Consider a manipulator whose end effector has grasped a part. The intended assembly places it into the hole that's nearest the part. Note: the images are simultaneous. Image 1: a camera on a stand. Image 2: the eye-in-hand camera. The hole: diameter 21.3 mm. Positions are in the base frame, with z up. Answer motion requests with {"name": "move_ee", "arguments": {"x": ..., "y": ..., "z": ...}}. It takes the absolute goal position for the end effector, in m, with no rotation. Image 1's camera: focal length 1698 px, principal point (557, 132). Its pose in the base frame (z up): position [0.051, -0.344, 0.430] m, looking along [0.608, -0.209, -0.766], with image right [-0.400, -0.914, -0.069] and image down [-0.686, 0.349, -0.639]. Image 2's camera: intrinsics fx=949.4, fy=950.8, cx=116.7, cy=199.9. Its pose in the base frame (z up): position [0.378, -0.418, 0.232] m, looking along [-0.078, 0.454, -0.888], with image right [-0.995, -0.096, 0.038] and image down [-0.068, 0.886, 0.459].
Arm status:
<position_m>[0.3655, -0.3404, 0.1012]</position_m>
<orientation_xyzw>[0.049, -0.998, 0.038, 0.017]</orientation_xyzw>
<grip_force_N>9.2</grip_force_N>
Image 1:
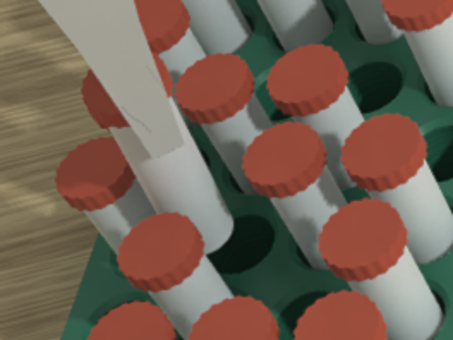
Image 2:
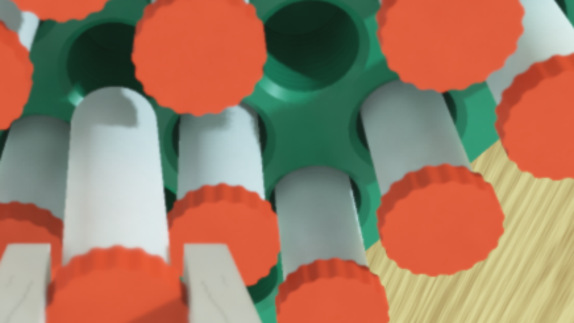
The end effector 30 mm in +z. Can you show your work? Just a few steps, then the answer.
Now at [0.3655, -0.3404, 0.1012]
Move by [0.0000, 0.0000, 0.0300]
x: 0.3655 + 0.0000 = 0.3655
y: -0.3404 + 0.0000 = -0.3404
z: 0.1012 + 0.0300 = 0.1312
=> {"name": "move_ee", "arguments": {"x": 0.3655, "y": -0.3404, "z": 0.1312}}

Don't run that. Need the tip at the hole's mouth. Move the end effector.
{"name": "move_ee", "arguments": {"x": 0.3657, "y": -0.3485, "z": 0.0919}}

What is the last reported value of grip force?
9.2 N
